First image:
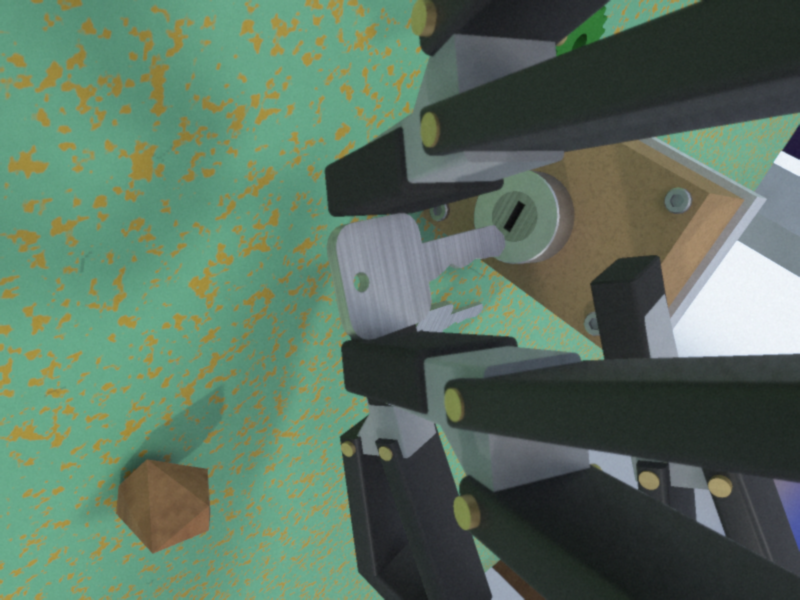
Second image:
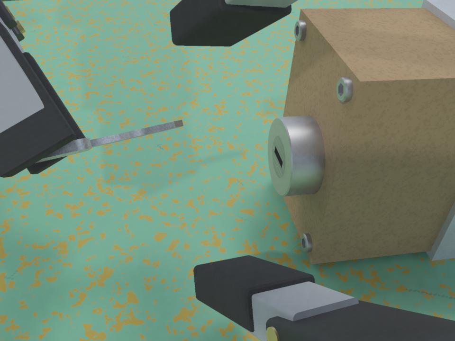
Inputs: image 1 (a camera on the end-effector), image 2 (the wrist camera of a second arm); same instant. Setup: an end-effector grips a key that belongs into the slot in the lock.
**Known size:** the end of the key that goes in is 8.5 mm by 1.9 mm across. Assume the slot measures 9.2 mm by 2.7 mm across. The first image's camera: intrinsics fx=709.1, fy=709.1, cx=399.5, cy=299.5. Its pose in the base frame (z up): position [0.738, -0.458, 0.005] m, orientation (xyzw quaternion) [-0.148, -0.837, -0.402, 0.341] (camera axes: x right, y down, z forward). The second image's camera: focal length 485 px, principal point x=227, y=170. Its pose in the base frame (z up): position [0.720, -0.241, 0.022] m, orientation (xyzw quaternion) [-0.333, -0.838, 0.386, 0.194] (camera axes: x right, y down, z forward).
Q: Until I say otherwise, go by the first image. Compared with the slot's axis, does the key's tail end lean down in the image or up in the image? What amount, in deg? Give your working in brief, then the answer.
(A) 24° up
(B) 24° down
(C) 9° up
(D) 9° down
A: Leading end at x=501, y=241
50 mm back along its center line: x=344, y=285
If it were straight, that would be at x=372, y=244
The difference has a component of 43.6 px down in the image
At about 5.35 px/mm, that's 43.6 / 5.35 = 8.1 mm
Its tail end leans asin(8.1 / 50) = 9° that way, so its leading end points up in the image
Answer: D

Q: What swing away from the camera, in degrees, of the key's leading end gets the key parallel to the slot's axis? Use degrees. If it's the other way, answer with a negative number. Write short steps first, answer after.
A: Leading end at x=501, y=241
50 mm back along its center line: x=344, y=285
If it were straight, that would be at x=372, y=244
The difference has a component of 32.8 px farther from the camera
At about 4.17 px/mm, that's 32.8 / 4.17 = 7.9 mm
Its tail end leans asin(7.9 / 50) = 9° that way, so its leading end points closer to the camera
Answer: 9

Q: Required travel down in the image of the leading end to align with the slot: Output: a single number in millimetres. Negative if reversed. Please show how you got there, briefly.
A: Leading end at x=501, y=241, slot at x=514, y=216
Gap along the axis ≈ 33.1 mm
Pushed straight in, it lands at x=557, y=239
Its miss has a component of 22.8 px down in the image
Scale that way ≈ 3.57 px/mm
Offset = 22.8 / 3.57 = 6.4 mm
Answer: -6.4

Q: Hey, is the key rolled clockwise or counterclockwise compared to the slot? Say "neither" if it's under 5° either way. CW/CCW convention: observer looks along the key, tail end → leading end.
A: Counterclockwise

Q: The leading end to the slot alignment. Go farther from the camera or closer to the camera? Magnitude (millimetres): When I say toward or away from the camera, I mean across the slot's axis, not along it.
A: Farther, 13.4 mm

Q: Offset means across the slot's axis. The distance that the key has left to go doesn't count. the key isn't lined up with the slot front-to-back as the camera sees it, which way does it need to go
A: back, away from the camera
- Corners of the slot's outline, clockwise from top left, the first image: x=518, y=200, x=525, y=204, x=509, y=232, x=502, y=227
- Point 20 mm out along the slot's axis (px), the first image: x=479, y=215
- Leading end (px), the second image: x=181, y=123
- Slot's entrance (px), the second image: x=278, y=156
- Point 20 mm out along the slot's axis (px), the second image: x=221, y=160
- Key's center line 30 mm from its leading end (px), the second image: x=84, y=145
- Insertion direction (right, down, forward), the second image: [0.98, -0.07, 0.19]
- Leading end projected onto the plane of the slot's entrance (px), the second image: x=283, y=118

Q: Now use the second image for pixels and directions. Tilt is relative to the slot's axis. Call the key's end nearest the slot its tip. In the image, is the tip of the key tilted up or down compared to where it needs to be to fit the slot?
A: up

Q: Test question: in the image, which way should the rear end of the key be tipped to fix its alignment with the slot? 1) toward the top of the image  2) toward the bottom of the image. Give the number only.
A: 1
